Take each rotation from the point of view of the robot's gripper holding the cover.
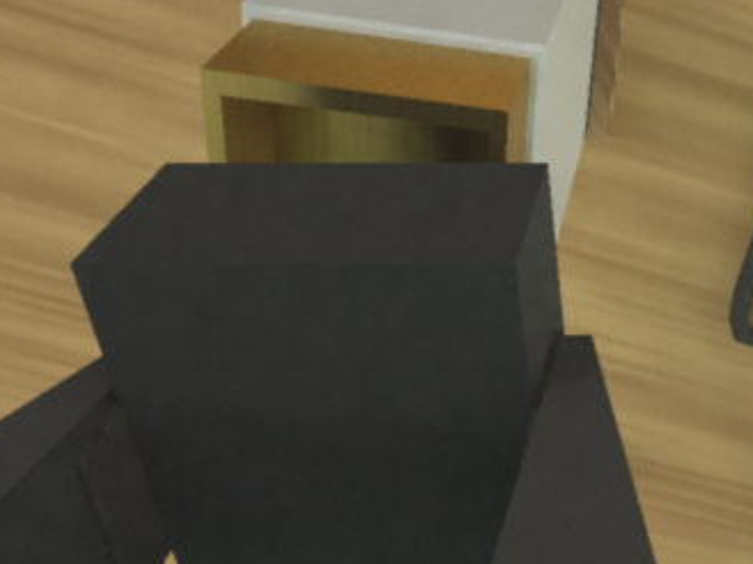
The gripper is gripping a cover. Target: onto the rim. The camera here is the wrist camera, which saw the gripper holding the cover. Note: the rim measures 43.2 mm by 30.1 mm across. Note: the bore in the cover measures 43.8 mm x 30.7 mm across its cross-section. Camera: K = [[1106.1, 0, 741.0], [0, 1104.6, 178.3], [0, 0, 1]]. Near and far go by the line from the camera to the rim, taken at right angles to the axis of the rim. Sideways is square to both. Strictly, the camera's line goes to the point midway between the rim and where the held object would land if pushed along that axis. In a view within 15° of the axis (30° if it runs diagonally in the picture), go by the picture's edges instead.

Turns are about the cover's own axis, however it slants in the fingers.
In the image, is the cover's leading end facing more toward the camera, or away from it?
away
